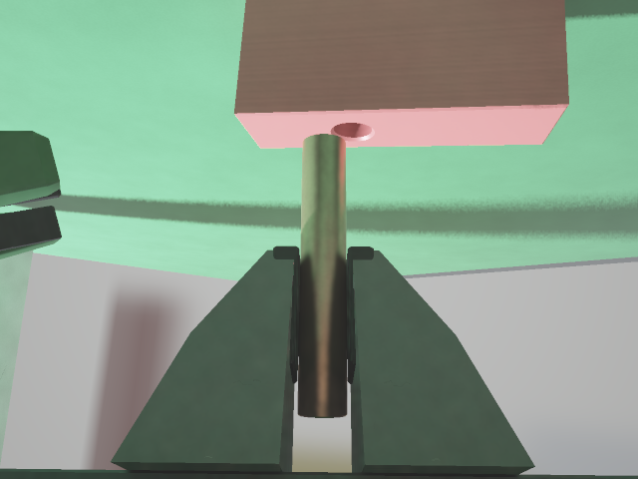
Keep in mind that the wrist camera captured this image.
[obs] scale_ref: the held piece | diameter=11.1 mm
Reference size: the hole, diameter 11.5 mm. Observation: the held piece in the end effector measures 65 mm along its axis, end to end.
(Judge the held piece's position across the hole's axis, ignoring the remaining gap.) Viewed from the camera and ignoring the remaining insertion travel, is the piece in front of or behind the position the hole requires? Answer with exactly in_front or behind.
in_front

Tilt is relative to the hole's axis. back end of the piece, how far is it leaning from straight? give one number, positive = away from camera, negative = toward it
-3°

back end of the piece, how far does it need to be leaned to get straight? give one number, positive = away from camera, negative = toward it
+3°

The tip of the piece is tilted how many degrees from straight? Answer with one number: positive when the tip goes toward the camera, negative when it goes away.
-3°

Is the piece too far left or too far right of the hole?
left

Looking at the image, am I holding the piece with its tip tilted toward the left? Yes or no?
Yes
